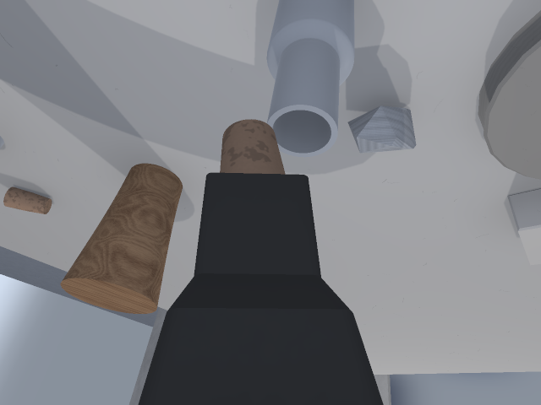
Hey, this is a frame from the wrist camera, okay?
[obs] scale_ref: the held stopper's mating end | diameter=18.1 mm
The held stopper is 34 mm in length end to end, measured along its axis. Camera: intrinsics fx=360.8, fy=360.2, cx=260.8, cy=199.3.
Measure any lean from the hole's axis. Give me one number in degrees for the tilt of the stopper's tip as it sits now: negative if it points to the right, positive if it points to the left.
+13°
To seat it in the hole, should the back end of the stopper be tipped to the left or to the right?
left
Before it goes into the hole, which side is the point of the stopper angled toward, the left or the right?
It's angled toward the left.
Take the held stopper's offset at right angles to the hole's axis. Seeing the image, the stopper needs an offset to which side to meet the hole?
The right
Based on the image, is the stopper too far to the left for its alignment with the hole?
Yes
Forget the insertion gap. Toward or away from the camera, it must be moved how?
Away from the camera
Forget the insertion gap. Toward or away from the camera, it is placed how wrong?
Too much toward the camera
